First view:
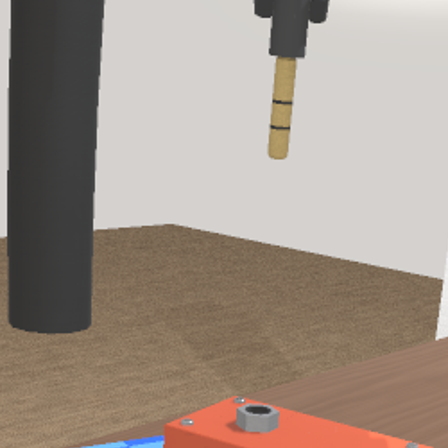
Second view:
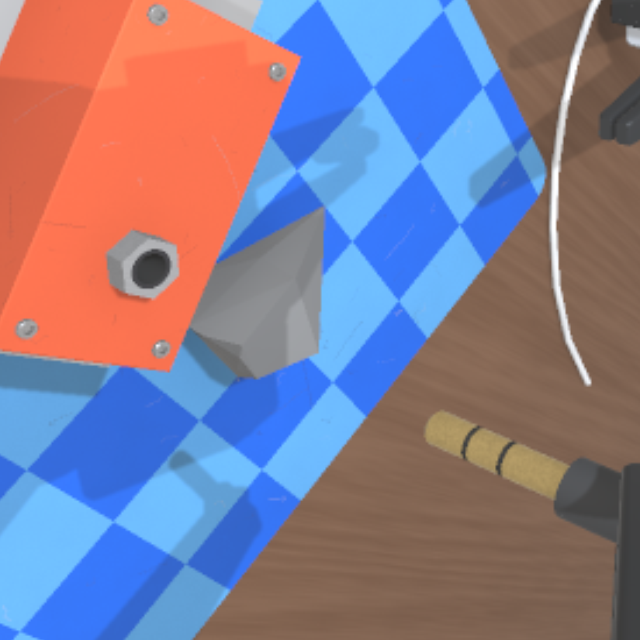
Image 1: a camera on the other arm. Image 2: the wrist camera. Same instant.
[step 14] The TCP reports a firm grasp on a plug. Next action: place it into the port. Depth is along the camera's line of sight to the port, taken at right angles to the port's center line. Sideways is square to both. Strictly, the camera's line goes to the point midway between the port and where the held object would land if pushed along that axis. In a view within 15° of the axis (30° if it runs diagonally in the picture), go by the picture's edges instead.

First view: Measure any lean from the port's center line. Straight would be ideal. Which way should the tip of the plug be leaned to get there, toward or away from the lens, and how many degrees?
Toward the lens, 5°
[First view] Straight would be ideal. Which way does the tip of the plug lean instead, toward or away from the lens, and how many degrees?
Away from the lens, 5°
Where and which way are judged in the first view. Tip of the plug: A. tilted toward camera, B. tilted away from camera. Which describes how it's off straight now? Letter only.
B
